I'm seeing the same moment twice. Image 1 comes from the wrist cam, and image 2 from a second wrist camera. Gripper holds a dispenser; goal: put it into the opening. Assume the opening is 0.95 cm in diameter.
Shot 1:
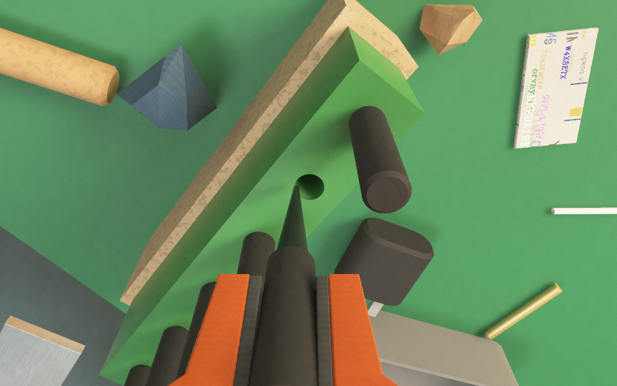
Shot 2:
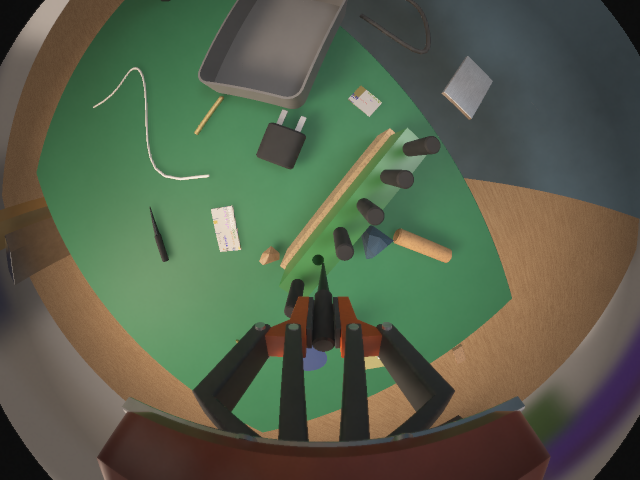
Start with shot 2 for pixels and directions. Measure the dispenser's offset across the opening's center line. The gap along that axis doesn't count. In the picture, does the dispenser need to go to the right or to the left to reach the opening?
It needs to go to the left.
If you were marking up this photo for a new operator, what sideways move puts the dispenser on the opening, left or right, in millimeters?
Left, 4.1 mm
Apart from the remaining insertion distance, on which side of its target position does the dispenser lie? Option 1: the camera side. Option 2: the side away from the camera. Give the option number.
2
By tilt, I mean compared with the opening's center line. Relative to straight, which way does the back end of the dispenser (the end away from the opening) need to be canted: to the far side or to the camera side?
Camera side
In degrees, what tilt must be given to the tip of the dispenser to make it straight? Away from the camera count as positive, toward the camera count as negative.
+5°
